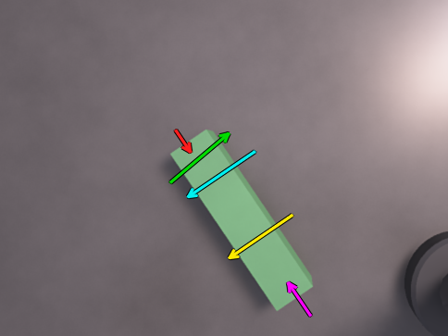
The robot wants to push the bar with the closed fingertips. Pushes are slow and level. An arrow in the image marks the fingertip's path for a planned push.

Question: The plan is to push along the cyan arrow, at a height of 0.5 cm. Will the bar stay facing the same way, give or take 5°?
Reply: No
